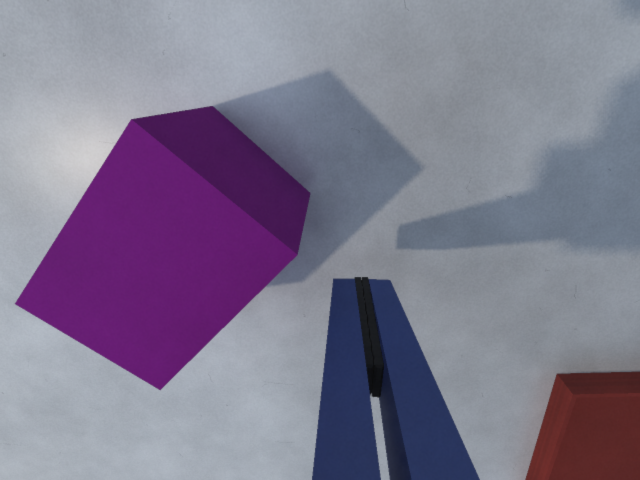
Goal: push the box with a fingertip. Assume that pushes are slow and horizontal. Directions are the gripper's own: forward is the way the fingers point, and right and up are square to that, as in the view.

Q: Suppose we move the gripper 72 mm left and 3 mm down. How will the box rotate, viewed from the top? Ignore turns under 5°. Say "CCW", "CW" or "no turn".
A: CW

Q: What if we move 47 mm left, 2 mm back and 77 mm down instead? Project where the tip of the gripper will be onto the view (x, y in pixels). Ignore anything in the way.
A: [234, 447]

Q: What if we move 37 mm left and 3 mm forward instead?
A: [247, 280]
